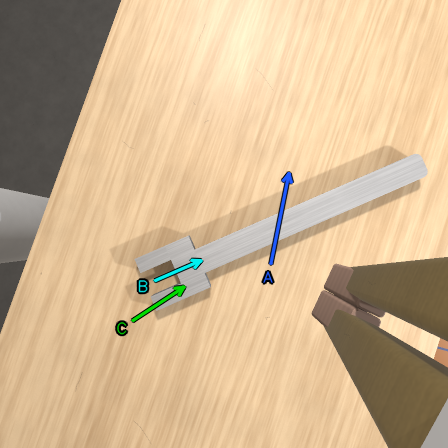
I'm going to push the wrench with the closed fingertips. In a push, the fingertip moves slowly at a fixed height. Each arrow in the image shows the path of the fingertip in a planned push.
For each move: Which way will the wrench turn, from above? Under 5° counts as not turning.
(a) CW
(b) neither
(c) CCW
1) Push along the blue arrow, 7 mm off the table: c
